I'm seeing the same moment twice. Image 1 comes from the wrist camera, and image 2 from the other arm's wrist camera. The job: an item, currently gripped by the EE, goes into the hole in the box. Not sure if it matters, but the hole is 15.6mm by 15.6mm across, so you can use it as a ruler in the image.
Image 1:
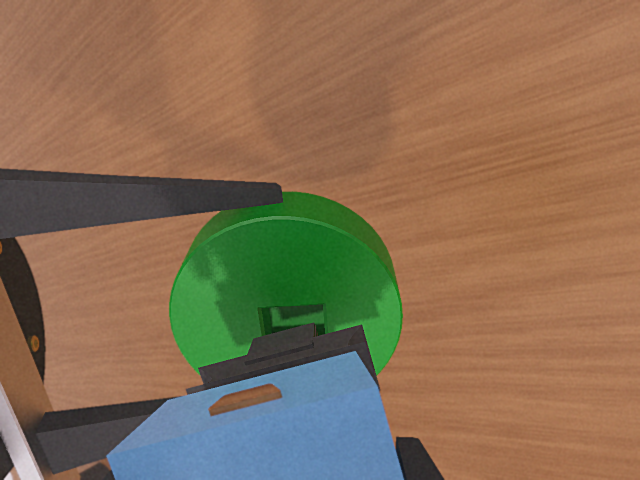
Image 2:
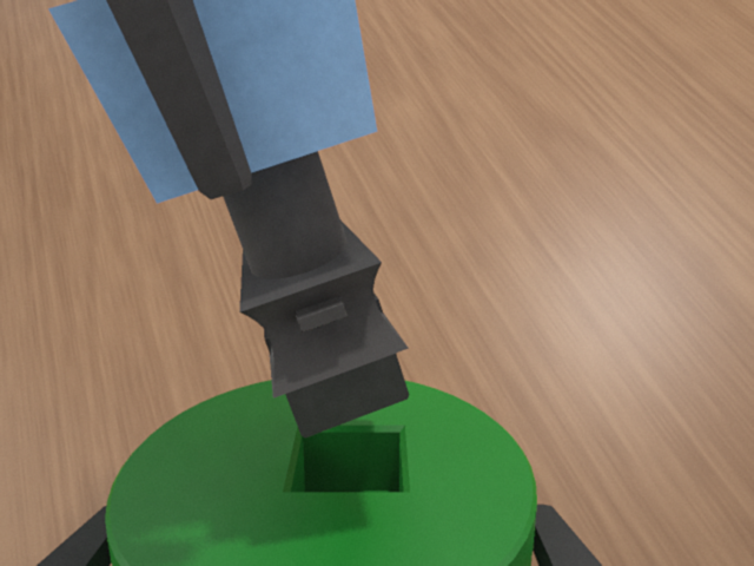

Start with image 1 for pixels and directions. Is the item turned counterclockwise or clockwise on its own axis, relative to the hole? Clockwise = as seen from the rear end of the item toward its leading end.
Counterclockwise
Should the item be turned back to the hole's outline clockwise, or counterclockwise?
clockwise
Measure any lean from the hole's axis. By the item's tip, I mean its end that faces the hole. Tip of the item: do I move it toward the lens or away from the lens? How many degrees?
Toward the lens, 17°
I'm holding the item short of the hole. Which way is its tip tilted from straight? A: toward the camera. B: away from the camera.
B
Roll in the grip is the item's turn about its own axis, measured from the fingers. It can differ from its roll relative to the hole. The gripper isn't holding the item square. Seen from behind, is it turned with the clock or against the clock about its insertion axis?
It's turned against the clock.
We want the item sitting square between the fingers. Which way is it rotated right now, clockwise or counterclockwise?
Right now it's rotated counterclockwise, by 17°.
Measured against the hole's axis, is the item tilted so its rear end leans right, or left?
Left
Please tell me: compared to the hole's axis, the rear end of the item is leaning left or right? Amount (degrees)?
2° left
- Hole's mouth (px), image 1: [294, 333]
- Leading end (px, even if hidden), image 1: [292, 358]
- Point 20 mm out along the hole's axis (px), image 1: [290, 387]
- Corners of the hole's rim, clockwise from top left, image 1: [260, 309], [322, 306], [326, 355], [268, 358]
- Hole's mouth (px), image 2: [349, 455]
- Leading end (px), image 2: [348, 396]
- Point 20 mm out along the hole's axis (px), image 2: [347, 330]
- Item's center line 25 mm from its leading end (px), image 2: [291, 233]
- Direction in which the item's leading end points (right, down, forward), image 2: [0.29, 0.91, 0.29]
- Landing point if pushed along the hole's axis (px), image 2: [349, 455]
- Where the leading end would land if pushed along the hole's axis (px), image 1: [294, 333]
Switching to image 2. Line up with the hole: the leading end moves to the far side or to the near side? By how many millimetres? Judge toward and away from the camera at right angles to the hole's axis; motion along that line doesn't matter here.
0.0 mm
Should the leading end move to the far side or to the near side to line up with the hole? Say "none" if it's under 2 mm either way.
none
